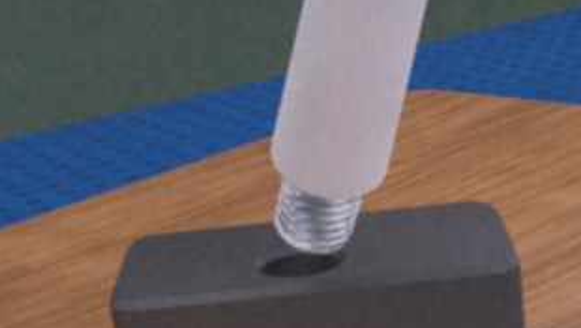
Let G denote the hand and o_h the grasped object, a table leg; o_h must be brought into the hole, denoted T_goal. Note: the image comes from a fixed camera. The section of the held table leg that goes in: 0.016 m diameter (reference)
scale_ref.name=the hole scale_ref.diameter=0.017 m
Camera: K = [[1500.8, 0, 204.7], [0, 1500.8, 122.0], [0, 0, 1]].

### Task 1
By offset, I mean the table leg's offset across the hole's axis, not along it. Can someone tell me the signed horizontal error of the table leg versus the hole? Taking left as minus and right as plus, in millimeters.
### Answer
+3.5 mm
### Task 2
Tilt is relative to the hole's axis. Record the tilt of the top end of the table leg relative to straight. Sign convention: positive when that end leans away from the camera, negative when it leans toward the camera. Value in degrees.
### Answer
-30°
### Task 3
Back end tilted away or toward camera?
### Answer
toward
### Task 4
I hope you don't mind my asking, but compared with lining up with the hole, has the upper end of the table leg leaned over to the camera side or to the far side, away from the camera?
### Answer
Camera side
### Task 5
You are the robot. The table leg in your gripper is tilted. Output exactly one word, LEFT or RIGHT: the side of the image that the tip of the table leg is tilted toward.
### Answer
LEFT
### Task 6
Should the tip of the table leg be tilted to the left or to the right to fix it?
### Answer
The tip should be tilted to the right.
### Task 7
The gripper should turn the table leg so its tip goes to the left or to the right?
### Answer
So the tip goes to the right.
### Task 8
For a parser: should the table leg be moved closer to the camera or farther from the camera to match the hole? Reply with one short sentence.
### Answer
It should be moved farther from the camera.
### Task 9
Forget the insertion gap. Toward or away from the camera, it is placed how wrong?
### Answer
Too much toward the camera
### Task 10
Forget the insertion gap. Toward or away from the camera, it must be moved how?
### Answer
Away from the camera
